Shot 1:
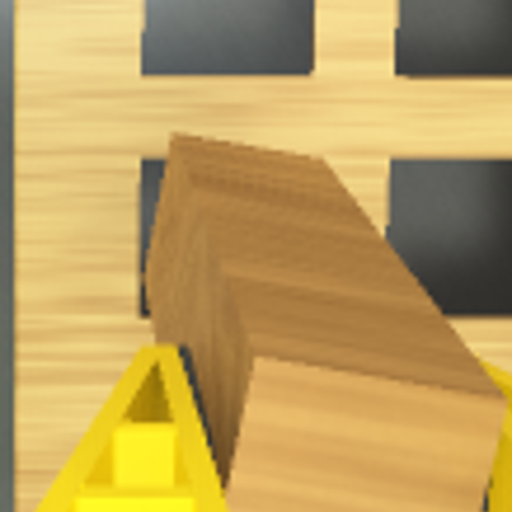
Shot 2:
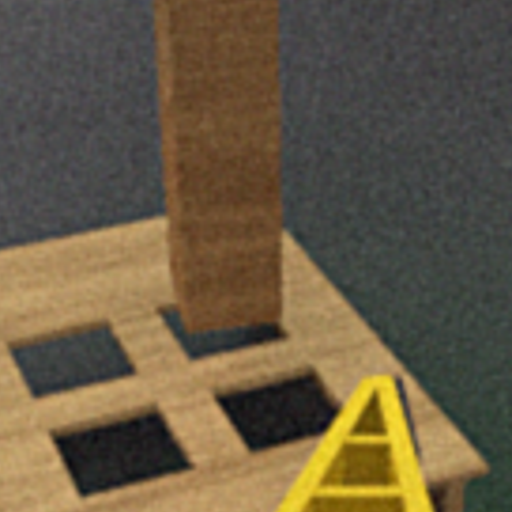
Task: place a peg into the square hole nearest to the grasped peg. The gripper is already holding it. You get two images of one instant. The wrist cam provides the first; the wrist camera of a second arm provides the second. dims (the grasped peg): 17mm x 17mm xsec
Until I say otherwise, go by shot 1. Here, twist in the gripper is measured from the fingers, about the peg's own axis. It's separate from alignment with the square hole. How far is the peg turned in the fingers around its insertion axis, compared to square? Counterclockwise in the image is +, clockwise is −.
-9.9°
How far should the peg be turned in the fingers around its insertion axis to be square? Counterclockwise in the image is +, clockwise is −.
9.9°
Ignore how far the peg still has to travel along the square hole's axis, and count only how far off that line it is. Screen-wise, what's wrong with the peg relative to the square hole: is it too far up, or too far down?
It's too far up on the screen.
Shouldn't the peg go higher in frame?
No
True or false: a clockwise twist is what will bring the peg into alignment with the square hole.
False
